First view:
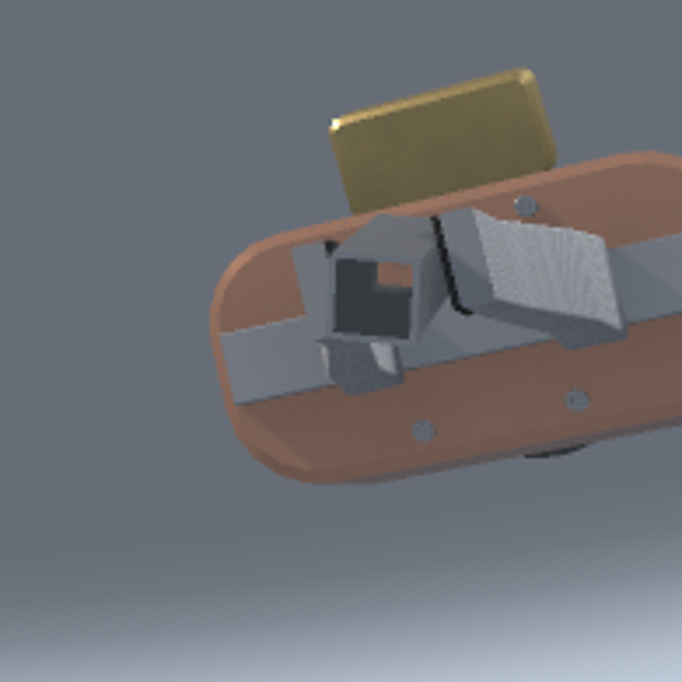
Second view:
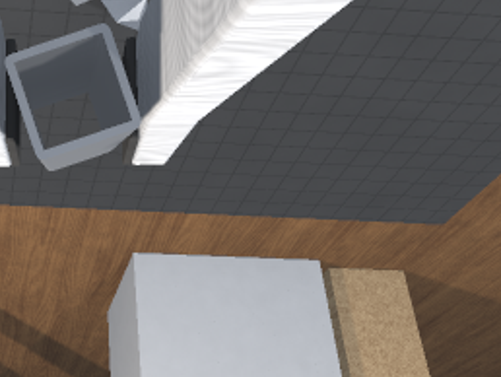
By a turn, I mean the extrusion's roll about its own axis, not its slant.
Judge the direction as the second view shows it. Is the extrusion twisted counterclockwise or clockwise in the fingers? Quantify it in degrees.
Counterclockwise, 18°
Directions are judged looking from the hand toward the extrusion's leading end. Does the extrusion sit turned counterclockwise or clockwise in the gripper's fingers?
Counterclockwise
